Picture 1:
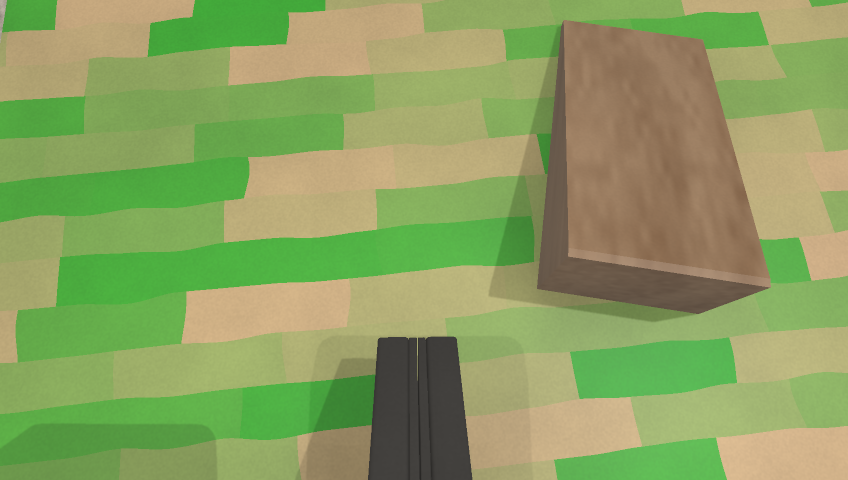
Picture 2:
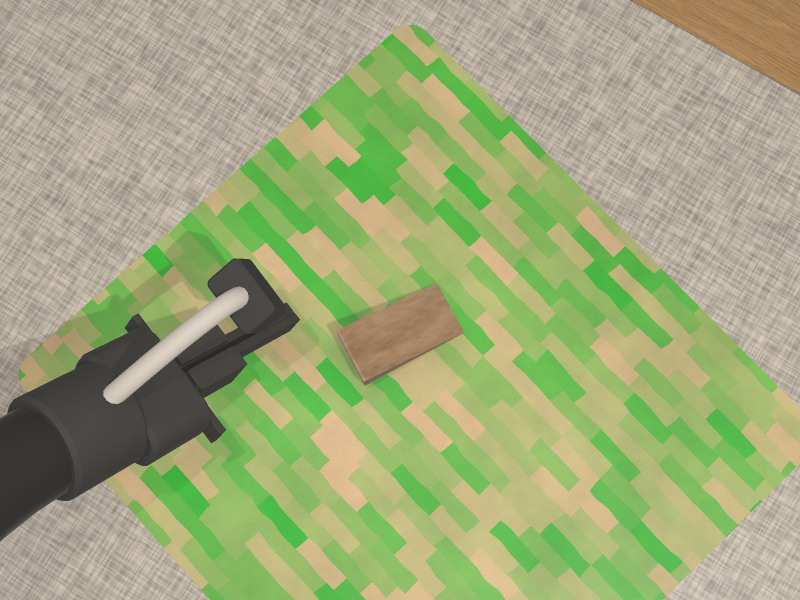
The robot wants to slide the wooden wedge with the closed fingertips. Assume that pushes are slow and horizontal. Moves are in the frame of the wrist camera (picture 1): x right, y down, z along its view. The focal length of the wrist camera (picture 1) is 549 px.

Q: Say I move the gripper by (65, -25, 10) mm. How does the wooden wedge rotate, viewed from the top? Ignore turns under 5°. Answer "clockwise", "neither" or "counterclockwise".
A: counterclockwise

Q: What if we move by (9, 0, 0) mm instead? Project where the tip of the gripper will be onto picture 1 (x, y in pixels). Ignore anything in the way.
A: (455, 366)

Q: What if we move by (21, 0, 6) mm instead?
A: (504, 360)

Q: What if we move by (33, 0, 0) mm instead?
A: (561, 366)

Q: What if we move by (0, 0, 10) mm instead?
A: (417, 355)

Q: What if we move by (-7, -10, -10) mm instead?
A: (381, 331)
